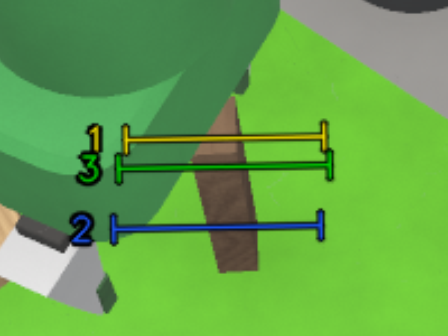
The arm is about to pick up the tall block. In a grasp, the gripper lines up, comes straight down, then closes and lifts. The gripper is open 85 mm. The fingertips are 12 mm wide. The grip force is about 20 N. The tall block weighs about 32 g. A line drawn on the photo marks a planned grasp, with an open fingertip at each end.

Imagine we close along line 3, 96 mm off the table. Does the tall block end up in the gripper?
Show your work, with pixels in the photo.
Open fingertips: (118, 168) and (329, 165)
Way in: clear.
The fingers overlap it by 11 mm from their tips.
Width at the pads: 18 mm
Once gripped, the pads press on it head-on.
Weight: about 32 g
Center of mass: (226, 190), 12 mm horizontally from the middle of where it's gripped
The pads can hold that.
Answer: Yes.
